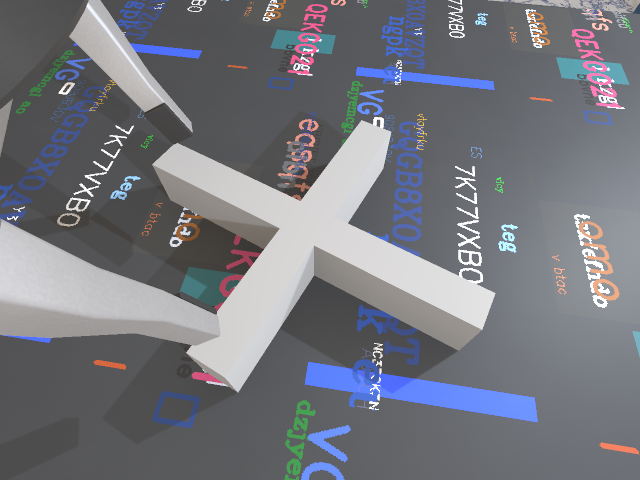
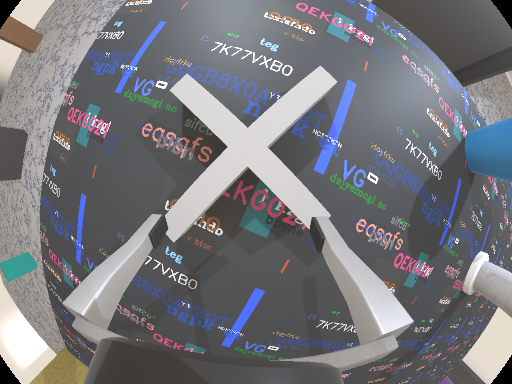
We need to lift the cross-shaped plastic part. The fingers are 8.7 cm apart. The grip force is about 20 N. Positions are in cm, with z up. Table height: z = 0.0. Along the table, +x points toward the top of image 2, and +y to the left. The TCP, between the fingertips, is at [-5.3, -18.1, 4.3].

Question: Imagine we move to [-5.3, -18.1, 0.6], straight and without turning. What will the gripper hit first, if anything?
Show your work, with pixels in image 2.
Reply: Path of the gripper's tip: [236, 224] to [240, 212]
Height above the table: 4.3 cm to 0.6 cm
After 1.3 cm, a finger hits the cross-shaped plastic part at [307, 225].
Answer: The cross-shaped plastic part
